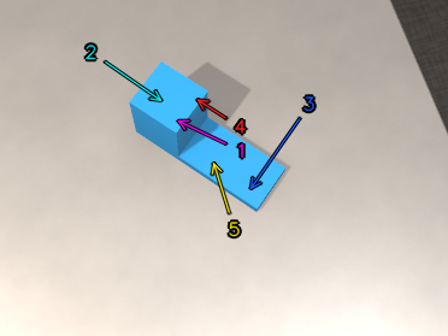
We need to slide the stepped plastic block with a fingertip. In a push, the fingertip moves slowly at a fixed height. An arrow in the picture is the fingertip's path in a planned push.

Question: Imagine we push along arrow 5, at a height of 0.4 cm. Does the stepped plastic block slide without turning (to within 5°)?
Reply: No.
